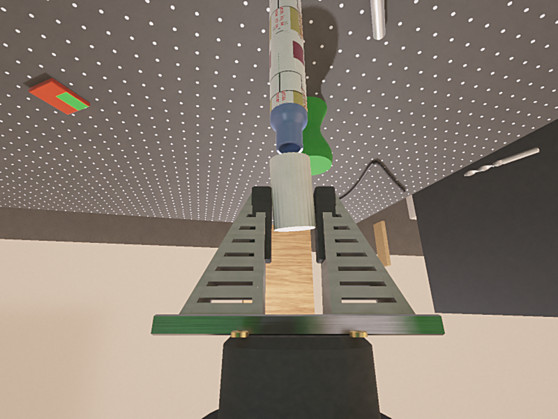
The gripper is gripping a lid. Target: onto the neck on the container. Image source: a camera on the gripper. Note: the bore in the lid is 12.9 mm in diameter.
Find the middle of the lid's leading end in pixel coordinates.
(289, 160)

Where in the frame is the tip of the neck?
(289, 149)

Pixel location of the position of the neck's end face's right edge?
(303, 148)

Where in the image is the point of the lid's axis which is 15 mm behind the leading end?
(292, 194)

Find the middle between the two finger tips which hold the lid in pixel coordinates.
(292, 191)

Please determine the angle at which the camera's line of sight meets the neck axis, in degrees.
58

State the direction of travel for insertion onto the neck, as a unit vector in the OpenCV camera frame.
[-0.01, -0.94, 0.33]

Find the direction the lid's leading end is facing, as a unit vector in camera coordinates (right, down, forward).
[-0.07, -0.98, 0.18]

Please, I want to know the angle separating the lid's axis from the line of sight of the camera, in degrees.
70

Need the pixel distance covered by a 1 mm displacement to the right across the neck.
2.3

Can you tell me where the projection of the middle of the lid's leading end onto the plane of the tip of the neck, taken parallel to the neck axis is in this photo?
(289, 149)

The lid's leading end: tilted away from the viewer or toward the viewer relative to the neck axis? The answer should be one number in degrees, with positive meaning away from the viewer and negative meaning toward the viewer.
-10

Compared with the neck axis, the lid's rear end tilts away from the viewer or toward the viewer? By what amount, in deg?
10 deg away

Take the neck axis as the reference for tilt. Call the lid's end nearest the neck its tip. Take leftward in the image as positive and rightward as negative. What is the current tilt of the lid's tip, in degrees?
3°

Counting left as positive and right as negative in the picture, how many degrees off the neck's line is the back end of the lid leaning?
-3°
